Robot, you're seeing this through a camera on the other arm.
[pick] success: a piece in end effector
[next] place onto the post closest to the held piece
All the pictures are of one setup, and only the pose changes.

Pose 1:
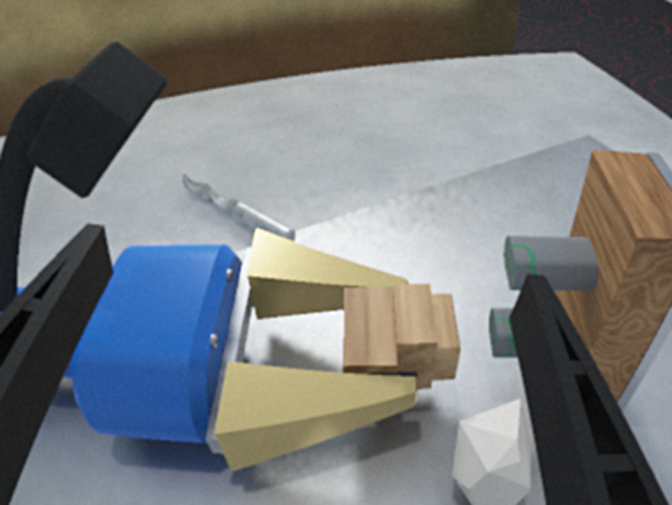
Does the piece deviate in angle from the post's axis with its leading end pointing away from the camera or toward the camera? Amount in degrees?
Away, 2°
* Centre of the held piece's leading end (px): (453, 336)
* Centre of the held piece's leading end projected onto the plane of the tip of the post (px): (492, 336)
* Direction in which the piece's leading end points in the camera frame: [1.00, -0.01, -0.02]

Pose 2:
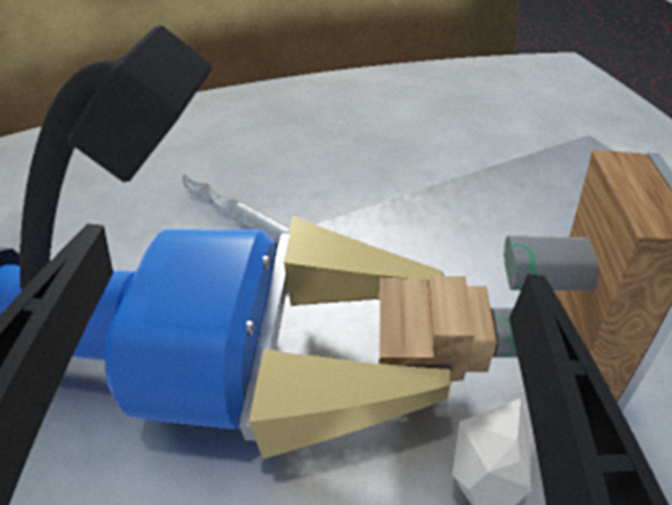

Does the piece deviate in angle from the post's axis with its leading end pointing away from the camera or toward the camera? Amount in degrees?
Away, 1°
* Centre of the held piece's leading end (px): (487, 328)
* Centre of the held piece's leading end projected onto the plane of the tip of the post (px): (492, 328)
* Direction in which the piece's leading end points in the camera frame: [1.00, 0.01, -0.04]
